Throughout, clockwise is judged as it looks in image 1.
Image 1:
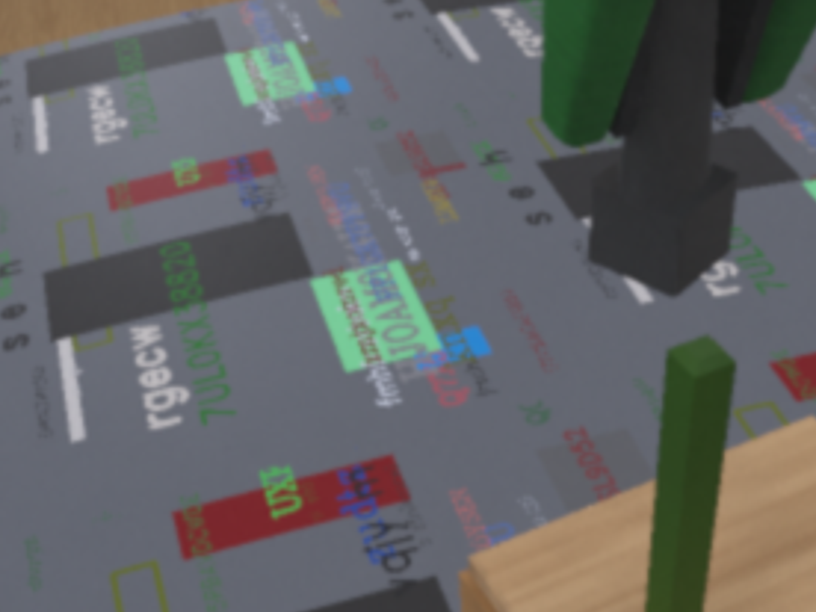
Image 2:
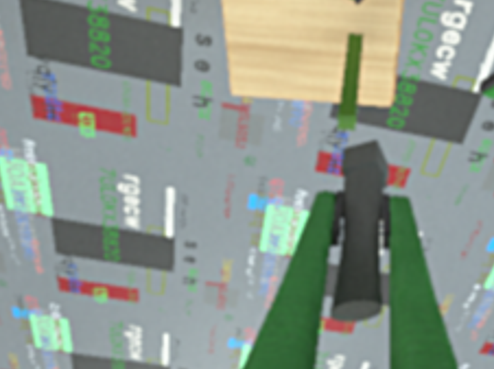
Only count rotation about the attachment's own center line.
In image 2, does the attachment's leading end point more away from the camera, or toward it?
Away

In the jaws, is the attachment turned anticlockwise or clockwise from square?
Anticlockwise

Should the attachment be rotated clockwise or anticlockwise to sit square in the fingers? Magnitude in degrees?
23 deg clockwise
